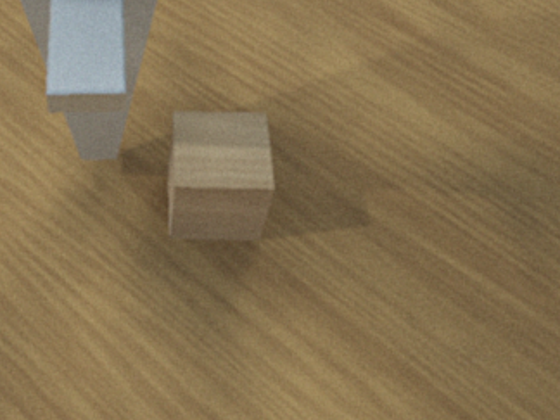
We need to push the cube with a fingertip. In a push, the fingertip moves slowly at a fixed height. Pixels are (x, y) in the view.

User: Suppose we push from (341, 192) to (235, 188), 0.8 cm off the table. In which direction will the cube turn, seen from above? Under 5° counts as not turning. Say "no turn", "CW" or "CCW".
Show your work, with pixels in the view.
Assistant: In the view, it goes mostly left.
The center of mass is at (217, 176). Projected to the push's height, it's at (215, 188).
The push's line passes through the center of mass.
Pushing left, through the center of mass, slides it with almost no turn.
Answer: no turn
